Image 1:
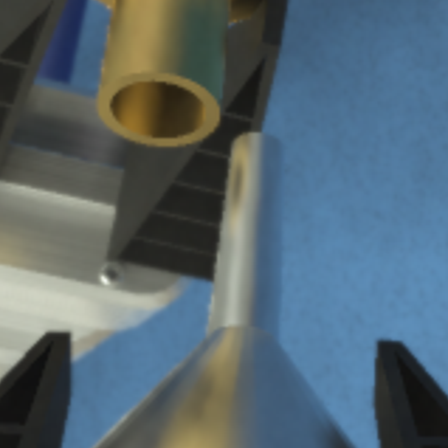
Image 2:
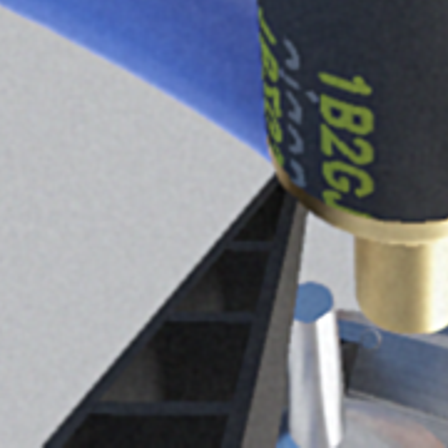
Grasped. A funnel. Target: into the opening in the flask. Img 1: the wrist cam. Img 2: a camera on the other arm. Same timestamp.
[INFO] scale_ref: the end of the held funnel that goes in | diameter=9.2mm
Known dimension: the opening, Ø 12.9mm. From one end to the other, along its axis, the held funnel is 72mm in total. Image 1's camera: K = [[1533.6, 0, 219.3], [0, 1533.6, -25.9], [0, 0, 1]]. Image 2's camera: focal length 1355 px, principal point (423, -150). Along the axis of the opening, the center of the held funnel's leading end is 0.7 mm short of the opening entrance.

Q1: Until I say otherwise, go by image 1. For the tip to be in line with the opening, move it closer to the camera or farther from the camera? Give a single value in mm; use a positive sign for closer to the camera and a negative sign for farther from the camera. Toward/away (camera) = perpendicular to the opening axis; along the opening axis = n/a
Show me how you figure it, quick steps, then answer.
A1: Tip at (258, 148), opening at (158, 110)
Gap along the axis ≈ 0.7 mm
Pushed straight in, it lands at (259, 144)
Its miss has a component of 23.3 px farther from the camera
Scale that way ≈ 4.31 px/mm
Offset = 23.3 / 4.31 = 5.4 mm
Answer: 5.4
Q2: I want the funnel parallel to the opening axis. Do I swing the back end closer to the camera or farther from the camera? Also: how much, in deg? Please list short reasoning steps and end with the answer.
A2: Tip at (258, 148)
30 mm back along its center line: (242, 344)
If it were straight, that would be at (243, 348)
The difference has a component of 4.2 px closer to the camera
At about 3.89 px/mm, that's 4.2 / 3.89 = 1.1 mm
Its back end leans asin(1.1 / 30) = 2° that way, so its tip points farther from the camera
Answer: Farther, 2°
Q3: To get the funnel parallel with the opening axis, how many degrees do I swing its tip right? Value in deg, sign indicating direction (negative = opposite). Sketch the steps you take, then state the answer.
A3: Tip at (258, 148)
30 mm back along its center line: (242, 344)
If it were straight, that would be at (243, 348)
The difference has a component of 1.5 px left
At about 8.12 px/mm, that's 1.5 / 8.12 = 0.2 mm
Its back end leans asin(0.2 / 30) = 0° that way
Answer: 0
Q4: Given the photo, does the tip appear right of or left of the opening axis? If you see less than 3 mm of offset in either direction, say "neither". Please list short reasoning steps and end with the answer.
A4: Tip at (258, 148), opening at (158, 110)
Gap along the axis ≈ 0.7 mm
Pushed straight in, it lands at (259, 144)
Its miss has a component of 103.7 px right
Scale that way ≈ 7.39 px/mm
Offset = 103.7 / 7.39 = 14.0 mm
Answer: Right
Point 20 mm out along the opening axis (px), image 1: (141, 239)
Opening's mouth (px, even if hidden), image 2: (410, 287)
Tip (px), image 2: (308, 302)
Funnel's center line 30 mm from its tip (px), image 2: (318, 424)
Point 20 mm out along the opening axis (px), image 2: (409, 374)
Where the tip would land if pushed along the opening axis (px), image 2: (308, 298)
